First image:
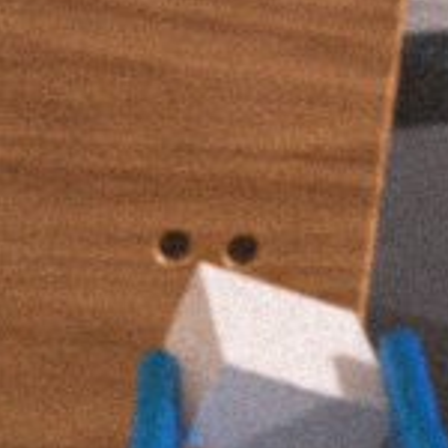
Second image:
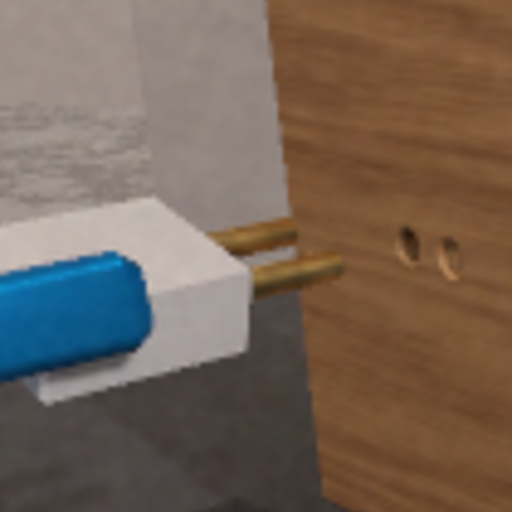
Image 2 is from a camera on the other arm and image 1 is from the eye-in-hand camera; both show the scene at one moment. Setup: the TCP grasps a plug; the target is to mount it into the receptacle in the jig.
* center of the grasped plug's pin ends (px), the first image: [243, 274]
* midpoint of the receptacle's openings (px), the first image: [208, 250]
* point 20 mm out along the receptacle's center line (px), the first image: [216, 321]
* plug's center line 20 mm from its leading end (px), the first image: [269, 354]
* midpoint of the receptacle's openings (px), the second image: [428, 252]
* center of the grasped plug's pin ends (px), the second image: [311, 247]
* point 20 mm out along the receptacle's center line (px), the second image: [273, 288]
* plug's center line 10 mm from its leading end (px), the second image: [229, 266]
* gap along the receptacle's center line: 16.6 mm
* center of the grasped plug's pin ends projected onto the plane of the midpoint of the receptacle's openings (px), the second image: [439, 219]
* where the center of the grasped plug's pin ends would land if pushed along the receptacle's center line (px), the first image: [234, 219]
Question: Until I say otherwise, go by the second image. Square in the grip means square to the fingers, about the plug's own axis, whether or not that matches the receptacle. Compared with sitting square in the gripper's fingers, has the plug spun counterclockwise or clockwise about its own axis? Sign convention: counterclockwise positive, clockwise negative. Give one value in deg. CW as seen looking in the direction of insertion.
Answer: -27
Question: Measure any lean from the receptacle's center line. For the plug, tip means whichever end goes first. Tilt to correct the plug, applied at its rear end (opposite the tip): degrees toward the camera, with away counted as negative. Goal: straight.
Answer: -3°
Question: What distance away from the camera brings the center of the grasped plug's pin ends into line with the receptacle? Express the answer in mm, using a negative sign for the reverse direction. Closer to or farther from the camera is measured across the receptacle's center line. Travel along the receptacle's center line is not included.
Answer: 3.8
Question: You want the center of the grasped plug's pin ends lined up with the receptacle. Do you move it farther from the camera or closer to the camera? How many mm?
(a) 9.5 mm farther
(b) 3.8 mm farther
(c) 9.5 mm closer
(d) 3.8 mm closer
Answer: b
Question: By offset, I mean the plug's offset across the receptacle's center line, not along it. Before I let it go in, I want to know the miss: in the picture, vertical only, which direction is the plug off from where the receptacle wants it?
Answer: Up
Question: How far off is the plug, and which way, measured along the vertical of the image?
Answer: 3.3 mm toward the top
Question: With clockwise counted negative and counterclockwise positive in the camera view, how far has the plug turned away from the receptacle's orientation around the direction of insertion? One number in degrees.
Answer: -17°
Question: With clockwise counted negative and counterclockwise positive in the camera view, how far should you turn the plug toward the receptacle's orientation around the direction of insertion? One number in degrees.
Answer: +17°
